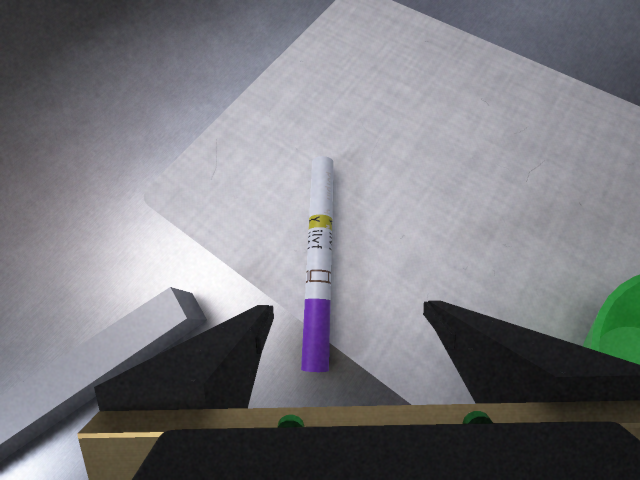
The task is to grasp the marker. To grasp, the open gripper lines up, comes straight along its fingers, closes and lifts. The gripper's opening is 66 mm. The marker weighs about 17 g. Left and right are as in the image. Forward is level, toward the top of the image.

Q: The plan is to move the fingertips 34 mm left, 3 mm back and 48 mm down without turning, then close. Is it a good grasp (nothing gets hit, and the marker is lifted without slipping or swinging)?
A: Yes
